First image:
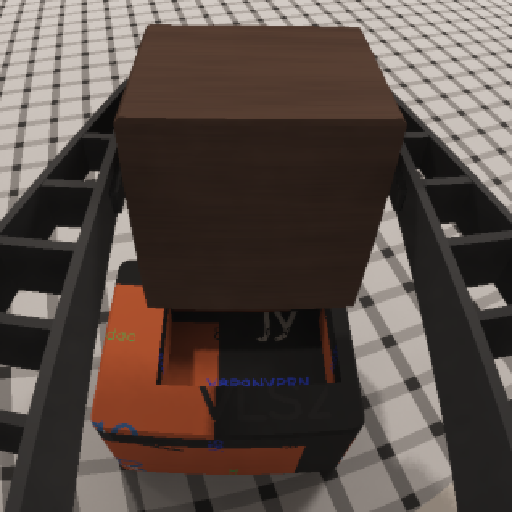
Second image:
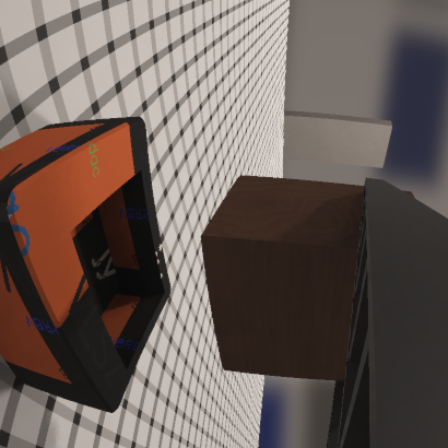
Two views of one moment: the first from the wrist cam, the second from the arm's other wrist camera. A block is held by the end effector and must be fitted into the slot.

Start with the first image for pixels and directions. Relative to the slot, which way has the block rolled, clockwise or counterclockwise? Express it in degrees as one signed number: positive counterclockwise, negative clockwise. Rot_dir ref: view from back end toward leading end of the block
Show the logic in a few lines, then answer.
Across its leading end, its midline runs from (158, 250) to (339, 250)
Matched to the slot, that would run from (158, 250) to (339, 250)
So it's rolled about 0°
=> 0
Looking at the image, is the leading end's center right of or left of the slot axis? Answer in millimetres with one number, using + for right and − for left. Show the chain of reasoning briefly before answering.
Leading end at (249, 252), slot at (248, 328)
Gap along the axis ≈ 31.6 mm
Pushed straight in, it lands at (247, 319)
Its miss has a component of 1.4 px left
Scale that way ≈ 3.48 px/mm
Offset = 1.4 / 3.48 = 0.4 mm
=> -0.4
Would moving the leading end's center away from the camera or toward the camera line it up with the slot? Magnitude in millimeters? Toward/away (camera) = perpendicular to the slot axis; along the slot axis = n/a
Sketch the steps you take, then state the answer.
The first image: leading end at (249, 252), slot at (248, 328)
The second image: leading end at (226, 272), slot at (128, 270)
Let g be the gap along the axis, d the offset away from the first image's camera, and s the offset to the right in the first image
s ≈ -0.4 mm
In the first image it looks 18.8 mm out along the axis: 0.51 g + 0.86 d = 18.8
In the second image it looks 28.4 mm out along the axis: 0.86 g + 0.41 d + 0.3 s = 28.4
Solving: g = 31.7 mm, d = 3.1 mm
=> toward, 3.1 mm
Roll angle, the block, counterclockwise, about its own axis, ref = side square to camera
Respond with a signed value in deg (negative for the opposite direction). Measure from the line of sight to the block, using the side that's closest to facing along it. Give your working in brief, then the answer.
Across its leading end, its midline runs from (158, 250) to (339, 250)
Square to the camera, that would run from (159, 246) to (339, 255)
So it's rolled about 4° counterclockwise
=> 4
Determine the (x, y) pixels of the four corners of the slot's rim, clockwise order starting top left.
(167, 275), (325, 274), (341, 382), (156, 384)
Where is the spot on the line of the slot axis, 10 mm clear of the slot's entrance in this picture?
(248, 310)
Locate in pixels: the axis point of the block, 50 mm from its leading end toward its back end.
(257, 78)
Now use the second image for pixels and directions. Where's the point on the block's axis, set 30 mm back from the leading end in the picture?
(330, 282)
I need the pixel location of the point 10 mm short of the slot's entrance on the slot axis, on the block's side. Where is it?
(156, 273)
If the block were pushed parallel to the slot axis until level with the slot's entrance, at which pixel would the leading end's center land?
(132, 263)
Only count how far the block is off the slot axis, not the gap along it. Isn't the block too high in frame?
Yes
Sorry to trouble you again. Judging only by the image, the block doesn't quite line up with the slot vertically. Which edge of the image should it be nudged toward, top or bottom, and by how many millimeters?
Bottom, 2.1 mm
